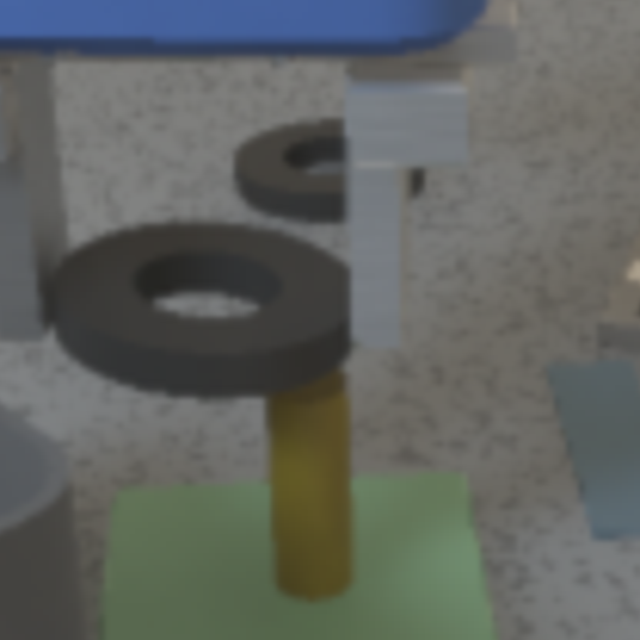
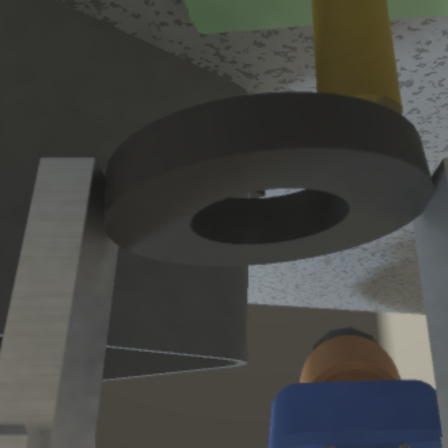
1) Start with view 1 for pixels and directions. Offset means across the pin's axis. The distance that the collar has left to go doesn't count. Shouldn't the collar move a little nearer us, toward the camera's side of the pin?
Yes

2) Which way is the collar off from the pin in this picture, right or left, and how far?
Left, 17 mm

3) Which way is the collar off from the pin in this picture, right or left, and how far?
Left, 17 mm

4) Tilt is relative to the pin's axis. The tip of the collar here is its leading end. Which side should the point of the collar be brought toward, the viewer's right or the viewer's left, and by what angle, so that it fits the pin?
The viewer's right, 6°
